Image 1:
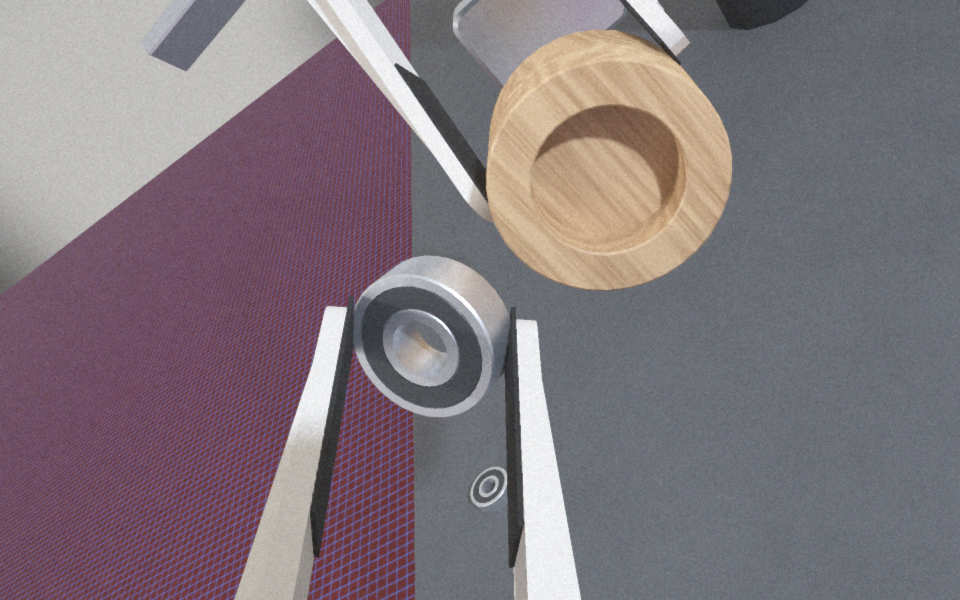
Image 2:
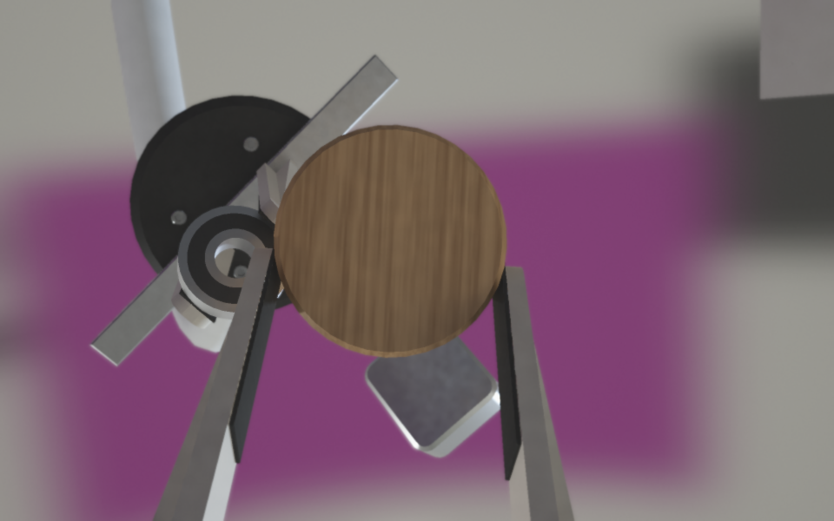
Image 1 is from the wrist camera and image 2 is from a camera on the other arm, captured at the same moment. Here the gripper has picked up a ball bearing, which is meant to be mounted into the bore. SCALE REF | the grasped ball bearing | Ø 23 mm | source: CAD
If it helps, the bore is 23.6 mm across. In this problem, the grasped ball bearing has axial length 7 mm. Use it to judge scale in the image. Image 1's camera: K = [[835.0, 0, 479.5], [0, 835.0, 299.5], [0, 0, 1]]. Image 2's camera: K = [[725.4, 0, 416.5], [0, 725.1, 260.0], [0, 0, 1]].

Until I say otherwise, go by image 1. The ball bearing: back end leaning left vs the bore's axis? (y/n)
yes

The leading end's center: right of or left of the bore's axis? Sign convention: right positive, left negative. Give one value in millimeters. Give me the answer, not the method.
-26

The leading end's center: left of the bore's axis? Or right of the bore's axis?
left

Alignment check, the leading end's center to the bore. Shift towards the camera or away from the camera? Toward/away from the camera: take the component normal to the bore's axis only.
towards

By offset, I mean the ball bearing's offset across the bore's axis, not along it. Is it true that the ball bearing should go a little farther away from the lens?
No

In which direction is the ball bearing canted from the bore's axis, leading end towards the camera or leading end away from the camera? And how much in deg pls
away, 3 deg

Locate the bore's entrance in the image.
(608, 183)

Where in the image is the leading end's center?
(442, 327)

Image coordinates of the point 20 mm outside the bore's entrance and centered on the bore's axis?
(623, 235)

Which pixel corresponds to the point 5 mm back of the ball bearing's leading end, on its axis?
(427, 341)

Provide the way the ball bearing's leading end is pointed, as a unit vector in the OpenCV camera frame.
[0.40, -0.40, 0.82]

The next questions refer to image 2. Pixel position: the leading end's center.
(236, 257)

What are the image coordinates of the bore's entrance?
(388, 245)

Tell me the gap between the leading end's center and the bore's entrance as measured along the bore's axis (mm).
13 mm

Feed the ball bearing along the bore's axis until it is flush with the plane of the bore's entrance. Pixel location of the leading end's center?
(224, 256)

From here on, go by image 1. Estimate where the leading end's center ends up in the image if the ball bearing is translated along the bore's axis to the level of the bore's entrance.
(448, 289)

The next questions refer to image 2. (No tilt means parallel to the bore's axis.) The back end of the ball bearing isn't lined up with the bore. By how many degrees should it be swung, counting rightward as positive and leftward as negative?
+15°

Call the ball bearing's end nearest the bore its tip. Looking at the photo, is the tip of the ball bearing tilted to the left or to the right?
To the right.

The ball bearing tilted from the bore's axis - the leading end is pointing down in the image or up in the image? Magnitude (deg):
up, 15 deg

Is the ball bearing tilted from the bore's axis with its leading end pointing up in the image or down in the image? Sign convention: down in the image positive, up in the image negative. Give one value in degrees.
-15
